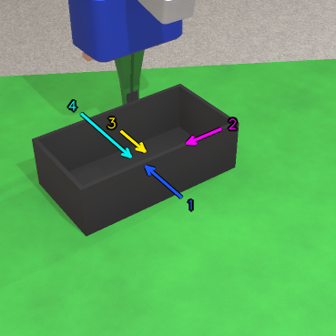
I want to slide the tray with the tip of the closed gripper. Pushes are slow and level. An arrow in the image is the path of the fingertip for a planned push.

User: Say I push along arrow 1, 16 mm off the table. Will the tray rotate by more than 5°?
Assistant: No.
